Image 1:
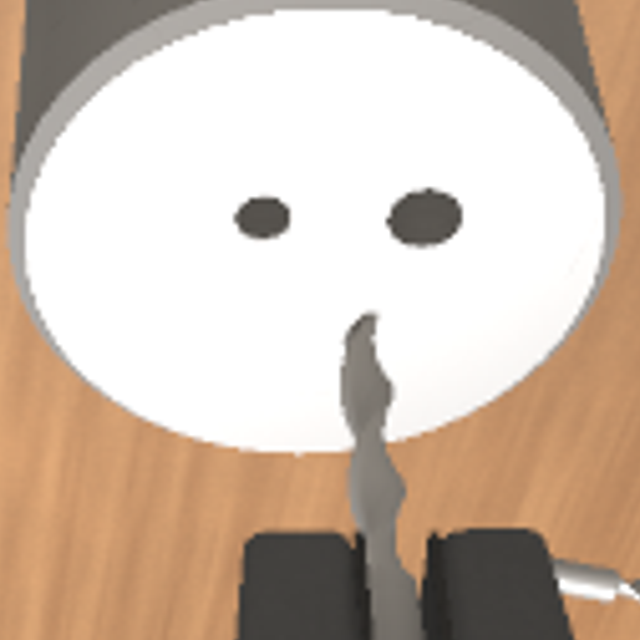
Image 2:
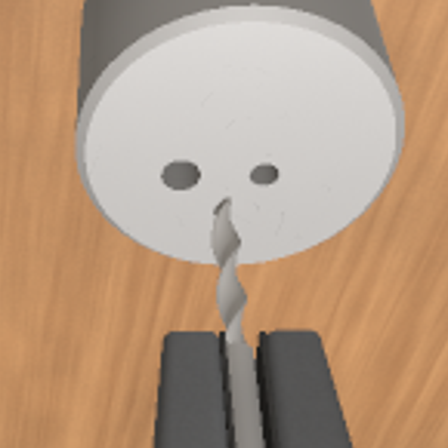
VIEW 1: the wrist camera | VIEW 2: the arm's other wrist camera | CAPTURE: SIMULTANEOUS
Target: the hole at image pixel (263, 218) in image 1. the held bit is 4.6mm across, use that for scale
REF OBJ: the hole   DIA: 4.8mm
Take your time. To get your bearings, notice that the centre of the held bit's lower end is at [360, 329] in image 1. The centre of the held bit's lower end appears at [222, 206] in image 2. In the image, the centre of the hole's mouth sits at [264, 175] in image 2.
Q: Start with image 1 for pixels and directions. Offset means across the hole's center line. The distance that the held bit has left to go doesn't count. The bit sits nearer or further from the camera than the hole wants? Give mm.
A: Further, 4 mm.

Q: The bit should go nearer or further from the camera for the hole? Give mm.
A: Nearer, 4 mm.

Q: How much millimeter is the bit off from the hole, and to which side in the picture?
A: 8 mm to the right

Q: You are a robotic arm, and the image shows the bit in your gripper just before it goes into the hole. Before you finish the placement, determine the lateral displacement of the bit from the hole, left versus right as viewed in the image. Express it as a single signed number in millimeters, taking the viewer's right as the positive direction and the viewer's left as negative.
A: +8 mm

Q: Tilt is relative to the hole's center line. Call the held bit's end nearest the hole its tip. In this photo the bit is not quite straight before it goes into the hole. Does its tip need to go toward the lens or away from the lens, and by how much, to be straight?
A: Toward the lens, 3°

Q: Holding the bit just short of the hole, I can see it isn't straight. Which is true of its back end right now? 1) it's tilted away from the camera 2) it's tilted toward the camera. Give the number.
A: 2

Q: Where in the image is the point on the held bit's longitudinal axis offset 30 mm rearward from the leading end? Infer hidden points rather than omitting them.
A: [386, 587]

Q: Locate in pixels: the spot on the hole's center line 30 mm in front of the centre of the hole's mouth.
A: [276, 463]

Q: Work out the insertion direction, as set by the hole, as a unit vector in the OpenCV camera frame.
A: [0.00, -0.73, 0.68]

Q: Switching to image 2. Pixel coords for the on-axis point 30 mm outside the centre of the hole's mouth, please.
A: [283, 302]

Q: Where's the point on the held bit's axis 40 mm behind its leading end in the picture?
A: [242, 409]

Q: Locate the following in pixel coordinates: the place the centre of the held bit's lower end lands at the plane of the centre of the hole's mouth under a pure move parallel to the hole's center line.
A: [218, 162]

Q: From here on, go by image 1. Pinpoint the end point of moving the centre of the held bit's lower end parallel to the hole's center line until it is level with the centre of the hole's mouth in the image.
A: [352, 244]

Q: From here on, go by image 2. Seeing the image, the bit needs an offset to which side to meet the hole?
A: The right

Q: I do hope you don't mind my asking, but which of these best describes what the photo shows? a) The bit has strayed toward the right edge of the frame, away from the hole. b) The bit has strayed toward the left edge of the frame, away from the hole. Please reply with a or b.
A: b

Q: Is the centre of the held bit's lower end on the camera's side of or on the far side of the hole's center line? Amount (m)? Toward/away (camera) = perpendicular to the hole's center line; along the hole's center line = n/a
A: Camera's side, 0.004 m

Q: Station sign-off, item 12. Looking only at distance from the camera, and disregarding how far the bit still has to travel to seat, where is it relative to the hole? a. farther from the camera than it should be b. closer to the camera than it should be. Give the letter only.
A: b
